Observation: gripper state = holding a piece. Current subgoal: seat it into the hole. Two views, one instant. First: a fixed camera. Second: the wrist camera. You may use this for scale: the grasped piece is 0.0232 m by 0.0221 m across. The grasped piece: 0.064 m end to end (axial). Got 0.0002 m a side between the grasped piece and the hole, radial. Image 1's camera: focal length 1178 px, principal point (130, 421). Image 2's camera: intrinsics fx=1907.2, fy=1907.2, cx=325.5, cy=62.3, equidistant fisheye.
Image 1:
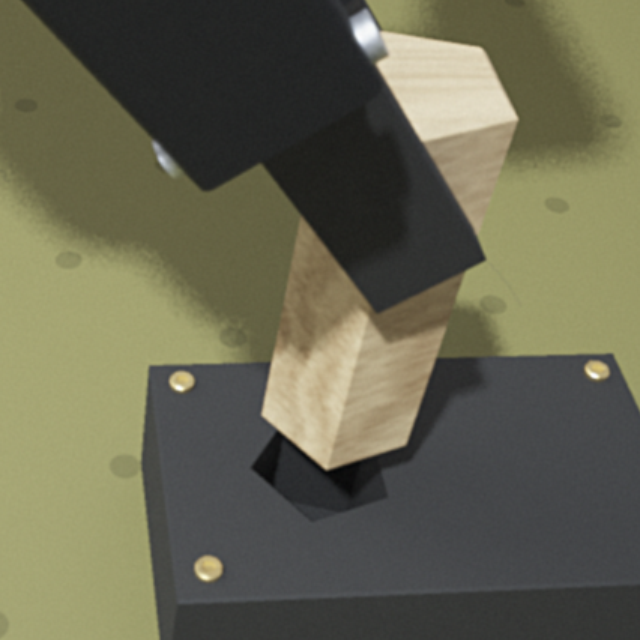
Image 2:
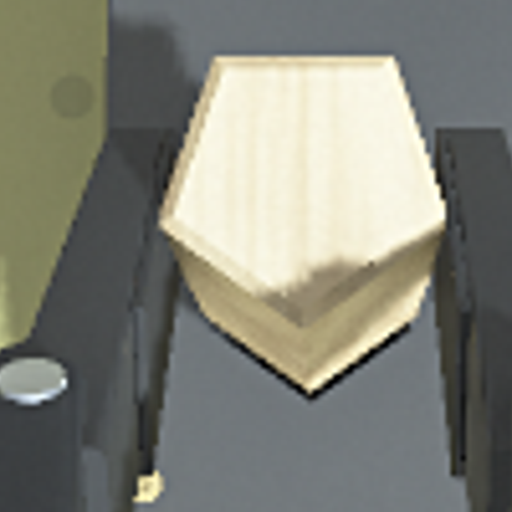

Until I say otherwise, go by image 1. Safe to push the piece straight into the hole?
Yes. It's lined up and straight, so guide it straight in.
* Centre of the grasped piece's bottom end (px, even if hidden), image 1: (334, 417)
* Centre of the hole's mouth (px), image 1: (321, 465)
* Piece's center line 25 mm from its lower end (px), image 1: (364, 306)
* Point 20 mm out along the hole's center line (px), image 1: (343, 386)
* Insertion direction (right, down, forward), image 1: [-0.04, 0.65, 0.76]
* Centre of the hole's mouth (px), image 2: (311, 298)
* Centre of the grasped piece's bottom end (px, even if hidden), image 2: (310, 283)
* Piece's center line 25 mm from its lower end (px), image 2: (308, 249)
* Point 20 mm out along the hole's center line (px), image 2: (309, 274)
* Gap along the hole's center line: 12.5 mm
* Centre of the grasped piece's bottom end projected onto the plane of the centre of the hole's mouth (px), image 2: (311, 297)
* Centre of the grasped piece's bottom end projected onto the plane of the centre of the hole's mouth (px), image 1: (322, 465)
